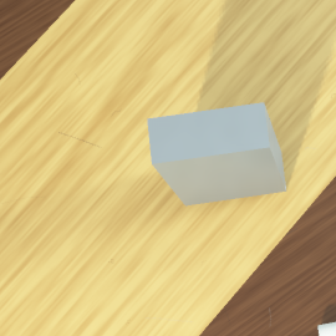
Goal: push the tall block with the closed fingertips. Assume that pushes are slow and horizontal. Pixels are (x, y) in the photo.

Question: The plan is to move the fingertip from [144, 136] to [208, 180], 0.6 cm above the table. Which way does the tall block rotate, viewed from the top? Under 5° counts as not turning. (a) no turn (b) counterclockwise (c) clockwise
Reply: b

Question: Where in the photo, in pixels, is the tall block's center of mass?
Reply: [222, 157]

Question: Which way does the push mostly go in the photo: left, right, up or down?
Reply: right
